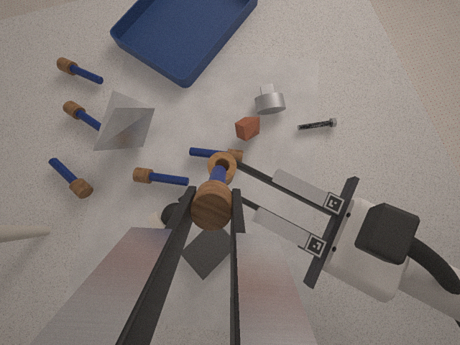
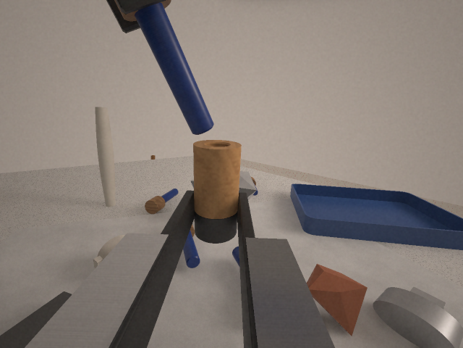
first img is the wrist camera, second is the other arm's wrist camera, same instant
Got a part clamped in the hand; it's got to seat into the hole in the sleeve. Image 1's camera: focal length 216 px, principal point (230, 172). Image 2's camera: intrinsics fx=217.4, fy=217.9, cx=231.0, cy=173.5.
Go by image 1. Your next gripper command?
Swing the part's back end 2.2 degrees right and 25.4 degrees toward the top of the picture, pivoting on its tip. Move the part 2.5 mm right and 6.8 mm toward the top of the picture. Then guide it straight in.
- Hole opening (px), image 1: (221, 165)
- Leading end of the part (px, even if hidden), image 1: (218, 172)
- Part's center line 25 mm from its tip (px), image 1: (217, 181)
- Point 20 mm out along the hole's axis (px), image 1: (222, 160)
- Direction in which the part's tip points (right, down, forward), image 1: [0.00, -0.27, 0.96]
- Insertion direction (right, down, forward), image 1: [-0.04, 0.17, 0.98]
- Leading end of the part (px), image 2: (203, 130)
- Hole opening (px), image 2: (217, 144)
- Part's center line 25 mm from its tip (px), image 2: (181, 81)
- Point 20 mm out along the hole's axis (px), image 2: (218, 105)
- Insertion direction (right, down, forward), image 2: [-0.04, 0.95, 0.32]
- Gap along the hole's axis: 7.2 mm
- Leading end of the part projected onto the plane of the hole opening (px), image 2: (203, 143)
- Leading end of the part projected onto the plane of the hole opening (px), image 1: (219, 173)
